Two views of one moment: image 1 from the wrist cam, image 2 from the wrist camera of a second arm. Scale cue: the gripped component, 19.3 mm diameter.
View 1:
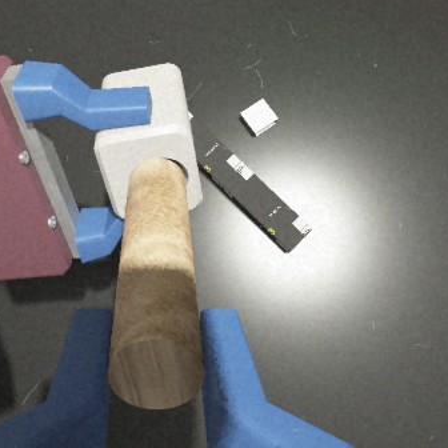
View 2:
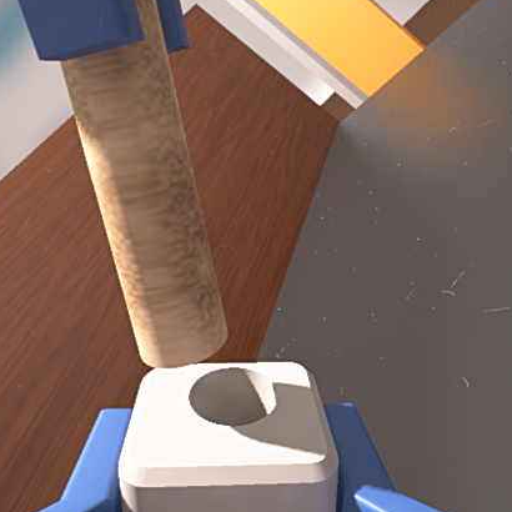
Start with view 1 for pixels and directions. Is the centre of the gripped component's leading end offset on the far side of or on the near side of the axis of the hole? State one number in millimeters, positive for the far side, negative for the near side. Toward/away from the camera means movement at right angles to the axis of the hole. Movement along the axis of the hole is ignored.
-10.3
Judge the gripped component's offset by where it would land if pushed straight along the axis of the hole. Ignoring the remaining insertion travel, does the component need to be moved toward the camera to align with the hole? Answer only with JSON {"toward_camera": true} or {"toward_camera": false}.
{"toward_camera": false}
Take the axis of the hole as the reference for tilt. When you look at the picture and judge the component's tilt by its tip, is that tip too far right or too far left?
The tip is too far right.
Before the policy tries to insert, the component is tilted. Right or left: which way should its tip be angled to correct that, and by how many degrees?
Left, 2 degrees
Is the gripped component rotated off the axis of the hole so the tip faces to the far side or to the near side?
far side
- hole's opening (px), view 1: [162, 178]
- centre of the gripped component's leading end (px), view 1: [157, 183]
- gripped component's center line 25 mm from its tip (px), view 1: [156, 228]
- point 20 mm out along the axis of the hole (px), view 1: [164, 217]
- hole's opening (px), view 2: [232, 393]
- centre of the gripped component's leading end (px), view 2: [184, 340]
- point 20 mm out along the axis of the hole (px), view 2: [232, 313]
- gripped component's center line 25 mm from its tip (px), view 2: [158, 234]
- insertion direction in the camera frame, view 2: [0.01, 0.97, 0.24]
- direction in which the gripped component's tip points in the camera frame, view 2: [0.19, 0.95, 0.24]
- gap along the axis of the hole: 14.0 mm
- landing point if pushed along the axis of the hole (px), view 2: [186, 396]
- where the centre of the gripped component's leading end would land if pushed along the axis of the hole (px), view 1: [155, 157]
